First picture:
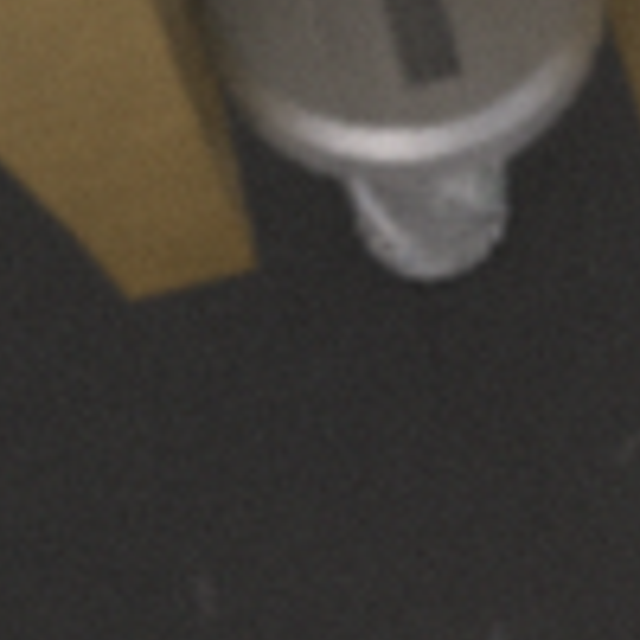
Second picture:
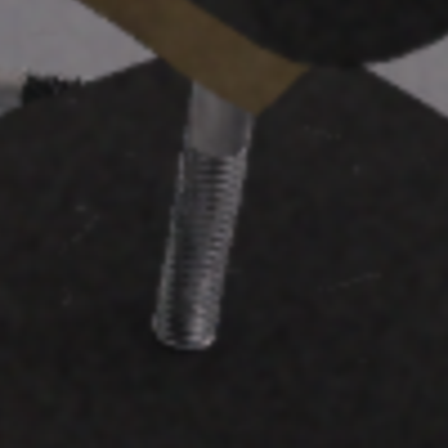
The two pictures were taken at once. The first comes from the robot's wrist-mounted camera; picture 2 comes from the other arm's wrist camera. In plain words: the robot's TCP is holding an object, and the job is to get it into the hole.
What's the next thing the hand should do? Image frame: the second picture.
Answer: It's lined up and straight, so guide it straight in.
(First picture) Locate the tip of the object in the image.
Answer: (431, 207)
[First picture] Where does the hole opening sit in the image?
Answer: (432, 208)
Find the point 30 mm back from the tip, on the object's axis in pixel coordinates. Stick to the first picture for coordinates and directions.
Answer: (409, 40)
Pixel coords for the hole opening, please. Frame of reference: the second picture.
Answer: (183, 334)
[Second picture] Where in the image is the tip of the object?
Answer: (183, 333)
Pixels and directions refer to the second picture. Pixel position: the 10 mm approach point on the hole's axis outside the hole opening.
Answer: (198, 249)
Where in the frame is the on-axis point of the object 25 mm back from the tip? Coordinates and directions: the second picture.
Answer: (221, 111)
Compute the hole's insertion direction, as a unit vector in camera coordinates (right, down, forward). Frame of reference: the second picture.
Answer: [-0.04, 0.77, 0.63]
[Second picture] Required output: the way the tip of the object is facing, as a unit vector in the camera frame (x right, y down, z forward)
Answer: [-0.05, 0.77, 0.63]
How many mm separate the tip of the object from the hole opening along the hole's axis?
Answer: 0.2 mm
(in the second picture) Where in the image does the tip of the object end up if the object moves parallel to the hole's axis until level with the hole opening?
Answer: (183, 334)
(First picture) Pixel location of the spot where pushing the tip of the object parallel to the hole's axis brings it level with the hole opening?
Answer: (431, 207)
